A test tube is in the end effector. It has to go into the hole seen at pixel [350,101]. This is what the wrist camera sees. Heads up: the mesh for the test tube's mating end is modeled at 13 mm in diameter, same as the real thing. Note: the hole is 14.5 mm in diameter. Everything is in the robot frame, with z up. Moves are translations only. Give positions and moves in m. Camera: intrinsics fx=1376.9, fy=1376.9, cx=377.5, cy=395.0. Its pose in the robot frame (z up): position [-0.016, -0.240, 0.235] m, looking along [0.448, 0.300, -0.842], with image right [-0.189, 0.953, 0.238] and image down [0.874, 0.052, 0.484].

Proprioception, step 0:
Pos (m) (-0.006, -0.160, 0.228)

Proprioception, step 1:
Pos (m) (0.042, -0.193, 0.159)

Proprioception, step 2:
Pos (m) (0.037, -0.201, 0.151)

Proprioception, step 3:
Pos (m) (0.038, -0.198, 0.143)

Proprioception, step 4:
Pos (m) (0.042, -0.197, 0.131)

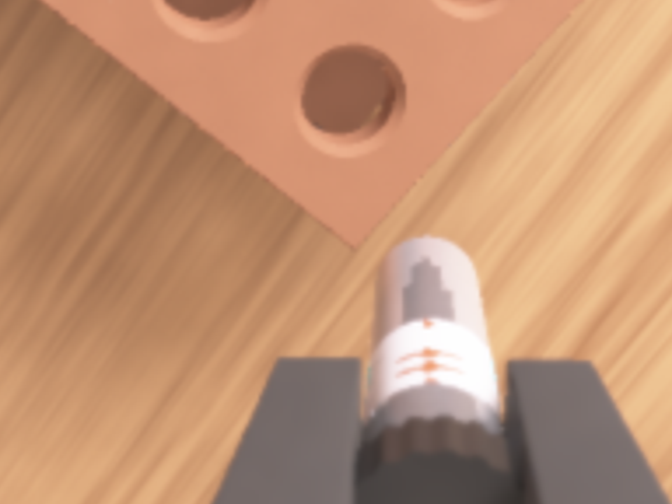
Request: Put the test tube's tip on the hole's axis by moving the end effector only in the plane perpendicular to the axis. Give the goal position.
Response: (0.032, -0.199, 0.131)
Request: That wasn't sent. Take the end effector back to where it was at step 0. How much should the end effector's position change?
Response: (-0.048, 0.037, 0.097)
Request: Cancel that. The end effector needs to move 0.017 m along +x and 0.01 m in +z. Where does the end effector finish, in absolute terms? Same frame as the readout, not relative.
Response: (0.059, -0.197, 0.141)
